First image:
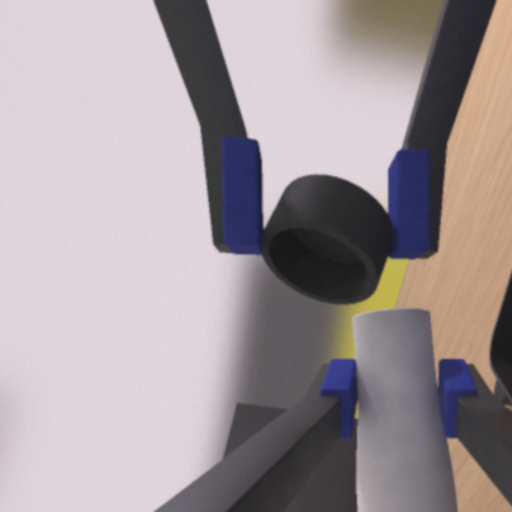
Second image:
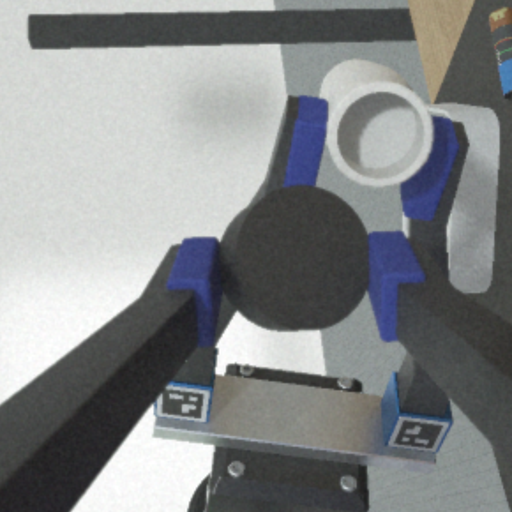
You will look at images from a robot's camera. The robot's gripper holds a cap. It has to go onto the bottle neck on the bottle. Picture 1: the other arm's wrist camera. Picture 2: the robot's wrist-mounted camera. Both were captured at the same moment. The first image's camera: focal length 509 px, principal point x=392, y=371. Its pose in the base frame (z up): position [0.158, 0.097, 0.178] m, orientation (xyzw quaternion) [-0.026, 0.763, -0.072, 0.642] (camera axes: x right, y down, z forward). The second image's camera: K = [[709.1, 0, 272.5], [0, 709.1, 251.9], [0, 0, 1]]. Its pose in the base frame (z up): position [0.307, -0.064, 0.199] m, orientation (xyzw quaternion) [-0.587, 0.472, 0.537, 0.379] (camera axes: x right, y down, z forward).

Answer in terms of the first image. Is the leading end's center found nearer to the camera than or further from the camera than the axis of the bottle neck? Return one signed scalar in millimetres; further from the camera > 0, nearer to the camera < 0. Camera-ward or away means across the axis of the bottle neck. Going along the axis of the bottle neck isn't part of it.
-26.2
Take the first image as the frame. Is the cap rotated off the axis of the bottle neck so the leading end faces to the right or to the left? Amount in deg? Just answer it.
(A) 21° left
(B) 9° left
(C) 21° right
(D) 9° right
A
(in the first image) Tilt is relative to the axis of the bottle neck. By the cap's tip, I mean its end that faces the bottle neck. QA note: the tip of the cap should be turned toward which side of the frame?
Right
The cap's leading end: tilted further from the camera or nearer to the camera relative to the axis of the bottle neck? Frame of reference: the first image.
nearer
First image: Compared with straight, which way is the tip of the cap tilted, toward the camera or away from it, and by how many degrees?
Toward the camera, 26°
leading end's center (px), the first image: x=318, y=266
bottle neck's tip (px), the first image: x=391, y=314
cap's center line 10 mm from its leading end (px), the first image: x=333, y=232
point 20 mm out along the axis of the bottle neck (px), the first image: x=384, y=240
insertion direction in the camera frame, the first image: [0.08, 1.00, -0.04]
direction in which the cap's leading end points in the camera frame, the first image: [-0.26, 0.85, -0.46]
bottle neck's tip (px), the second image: x=380, y=136
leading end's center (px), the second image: x=281, y=264
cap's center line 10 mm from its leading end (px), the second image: x=300, y=258
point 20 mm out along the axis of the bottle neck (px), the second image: x=388, y=149
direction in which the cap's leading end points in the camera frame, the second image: [-0.33, 0.11, 0.94]
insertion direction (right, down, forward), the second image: [0.07, -0.27, 0.96]
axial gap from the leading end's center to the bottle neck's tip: 7.5 mm
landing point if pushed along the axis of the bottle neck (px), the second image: x=284, y=253
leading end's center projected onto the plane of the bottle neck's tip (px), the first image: x=321, y=301
